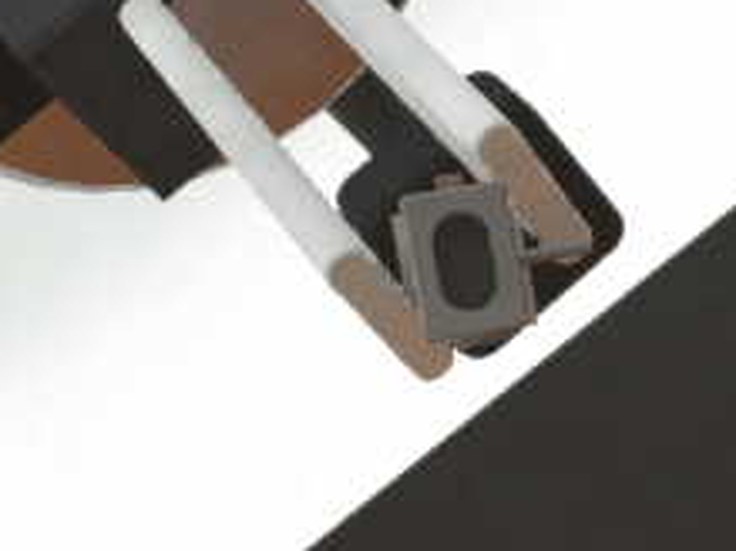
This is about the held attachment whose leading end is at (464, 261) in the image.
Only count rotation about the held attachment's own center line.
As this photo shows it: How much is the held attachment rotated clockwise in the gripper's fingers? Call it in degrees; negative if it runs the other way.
30
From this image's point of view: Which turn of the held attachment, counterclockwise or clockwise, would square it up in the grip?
counterclockwise
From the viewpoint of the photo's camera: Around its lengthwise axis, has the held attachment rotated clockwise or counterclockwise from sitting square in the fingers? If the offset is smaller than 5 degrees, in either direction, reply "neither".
clockwise
